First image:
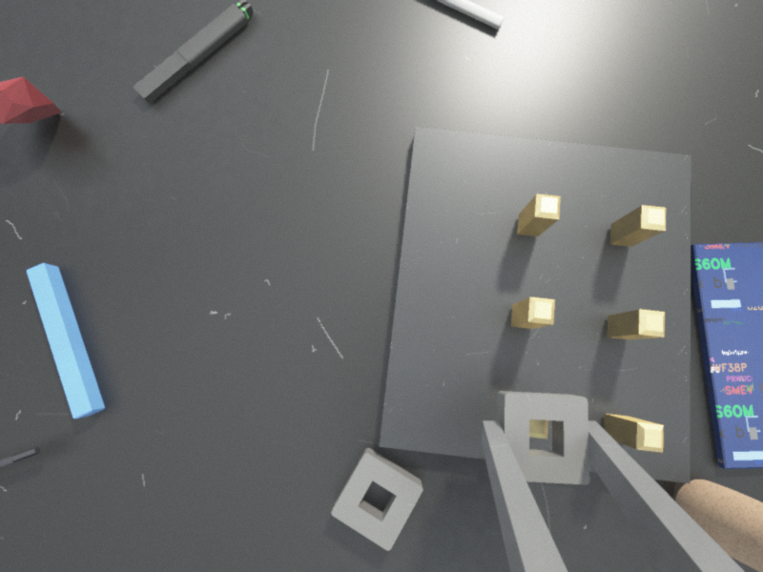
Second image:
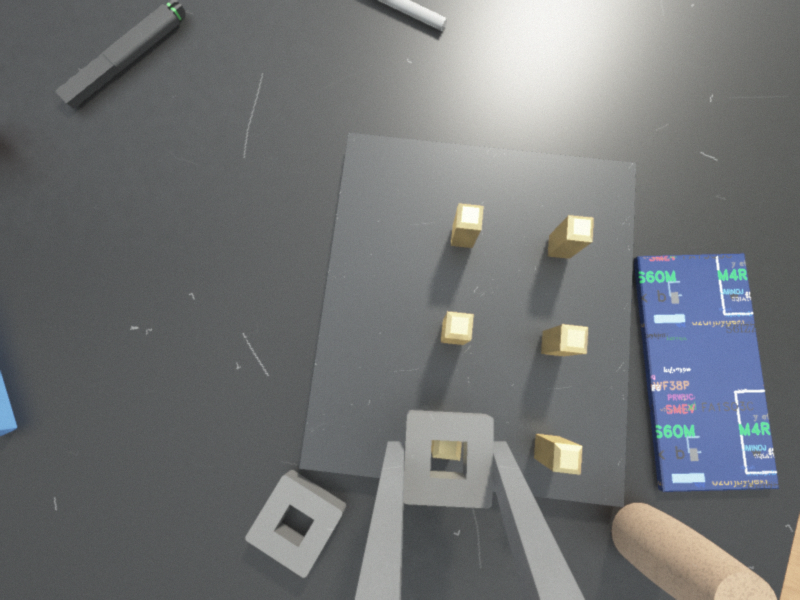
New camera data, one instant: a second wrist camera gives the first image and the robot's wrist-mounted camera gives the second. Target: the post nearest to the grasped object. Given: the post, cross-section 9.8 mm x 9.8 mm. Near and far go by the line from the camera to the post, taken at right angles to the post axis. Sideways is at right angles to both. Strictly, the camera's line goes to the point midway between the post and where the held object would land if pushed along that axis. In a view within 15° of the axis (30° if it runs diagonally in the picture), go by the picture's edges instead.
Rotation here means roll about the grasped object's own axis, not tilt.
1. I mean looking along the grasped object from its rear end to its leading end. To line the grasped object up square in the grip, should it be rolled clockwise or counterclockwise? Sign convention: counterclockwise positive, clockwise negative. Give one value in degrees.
3
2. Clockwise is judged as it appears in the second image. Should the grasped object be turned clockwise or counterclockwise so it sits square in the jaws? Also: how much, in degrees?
Counterclockwise, 3°
